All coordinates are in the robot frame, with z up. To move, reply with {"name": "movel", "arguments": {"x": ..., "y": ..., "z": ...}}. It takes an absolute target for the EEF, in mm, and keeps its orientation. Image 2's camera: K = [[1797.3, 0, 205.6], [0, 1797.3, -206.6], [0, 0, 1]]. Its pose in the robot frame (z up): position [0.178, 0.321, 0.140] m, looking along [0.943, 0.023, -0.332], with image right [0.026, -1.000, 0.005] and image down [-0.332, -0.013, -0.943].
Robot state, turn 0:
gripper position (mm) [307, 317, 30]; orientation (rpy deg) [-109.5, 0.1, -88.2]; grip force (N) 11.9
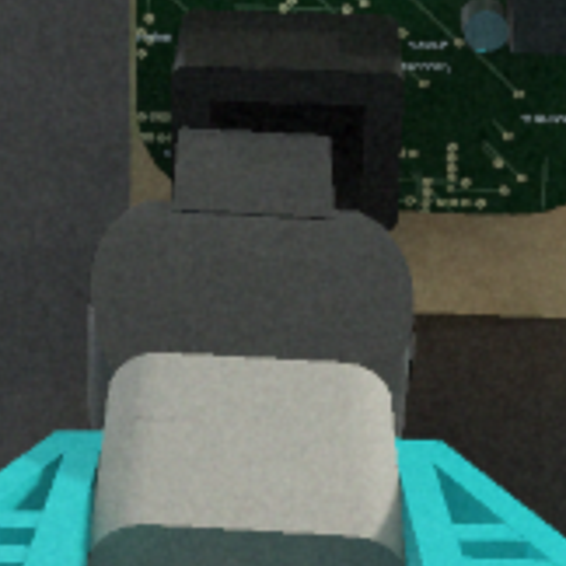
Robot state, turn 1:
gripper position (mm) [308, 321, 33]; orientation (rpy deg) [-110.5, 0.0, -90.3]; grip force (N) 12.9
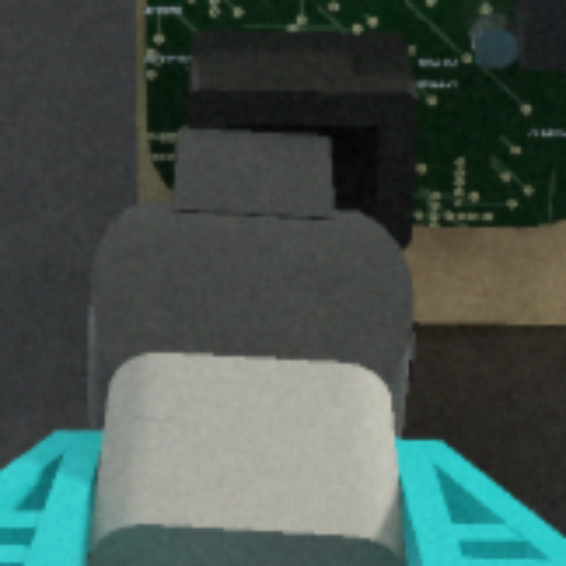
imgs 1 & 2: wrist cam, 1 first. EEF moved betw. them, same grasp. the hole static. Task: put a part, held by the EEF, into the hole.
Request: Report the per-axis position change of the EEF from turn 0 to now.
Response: [1, 4, 3]
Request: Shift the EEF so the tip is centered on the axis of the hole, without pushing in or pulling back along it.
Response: {"name": "movel", "arguments": {"x": 308, "y": 316, "z": 33}}
